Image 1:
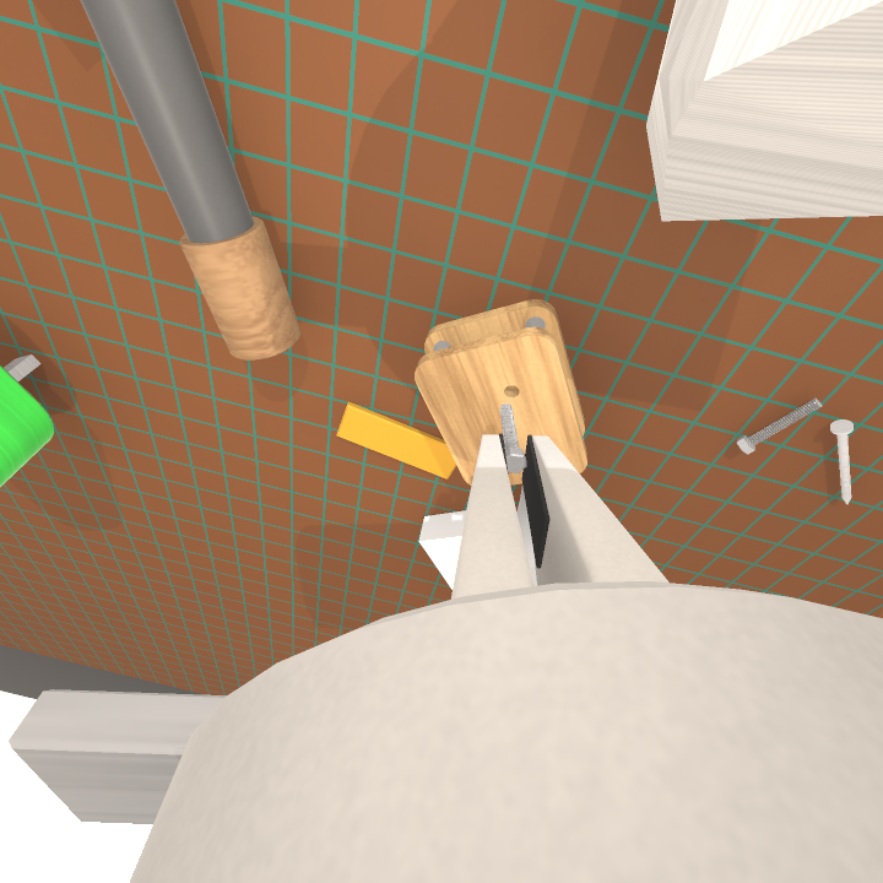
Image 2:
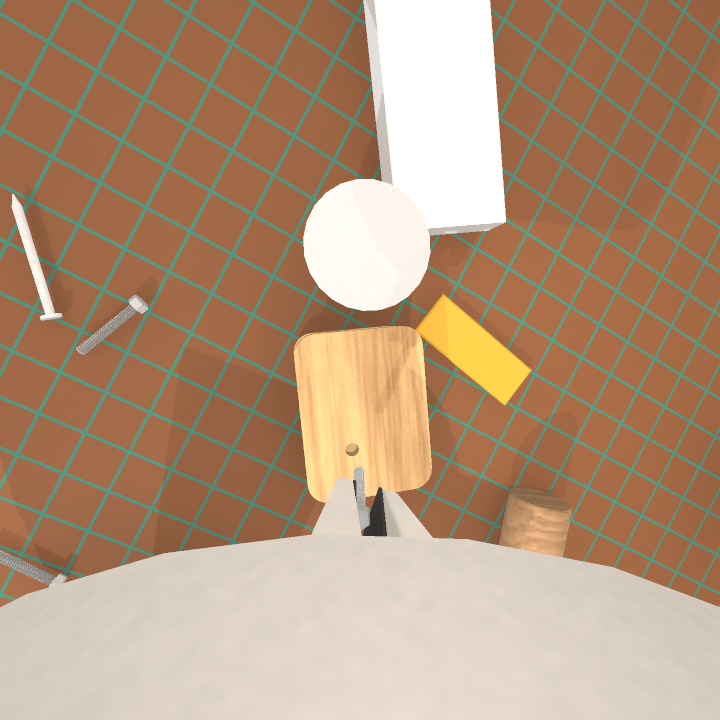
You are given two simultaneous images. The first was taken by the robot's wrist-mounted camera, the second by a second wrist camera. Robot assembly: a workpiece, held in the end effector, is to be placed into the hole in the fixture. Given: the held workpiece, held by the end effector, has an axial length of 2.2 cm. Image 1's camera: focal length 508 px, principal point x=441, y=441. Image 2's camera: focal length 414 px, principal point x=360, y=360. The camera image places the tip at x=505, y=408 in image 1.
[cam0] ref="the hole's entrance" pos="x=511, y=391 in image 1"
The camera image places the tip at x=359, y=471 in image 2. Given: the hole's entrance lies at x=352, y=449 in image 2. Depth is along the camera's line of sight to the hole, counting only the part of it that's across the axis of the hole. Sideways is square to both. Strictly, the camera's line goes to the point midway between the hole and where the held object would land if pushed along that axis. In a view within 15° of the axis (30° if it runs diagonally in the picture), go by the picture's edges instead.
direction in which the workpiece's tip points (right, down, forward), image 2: [0.00, -0.20, 0.98]
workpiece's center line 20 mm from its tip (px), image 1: x=513, y=457
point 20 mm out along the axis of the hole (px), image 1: x=506, y=444
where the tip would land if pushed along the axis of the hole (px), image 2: x=353, y=459

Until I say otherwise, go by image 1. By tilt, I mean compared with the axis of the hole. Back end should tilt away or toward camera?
away
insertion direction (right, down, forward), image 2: [-0.17, -0.09, 0.98]
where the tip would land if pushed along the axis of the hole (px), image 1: x=508, y=382
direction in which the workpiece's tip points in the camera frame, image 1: [0.03, -0.56, 0.83]

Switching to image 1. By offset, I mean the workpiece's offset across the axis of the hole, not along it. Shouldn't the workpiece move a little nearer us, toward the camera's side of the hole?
No

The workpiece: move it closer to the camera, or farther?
Farther

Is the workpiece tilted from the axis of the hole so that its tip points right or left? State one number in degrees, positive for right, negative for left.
-7.5

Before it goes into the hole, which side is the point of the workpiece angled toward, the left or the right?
It's angled toward the left.

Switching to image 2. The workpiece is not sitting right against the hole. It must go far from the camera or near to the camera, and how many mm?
Near to the camera, by 2.7 mm.

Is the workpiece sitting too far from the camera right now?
Yes
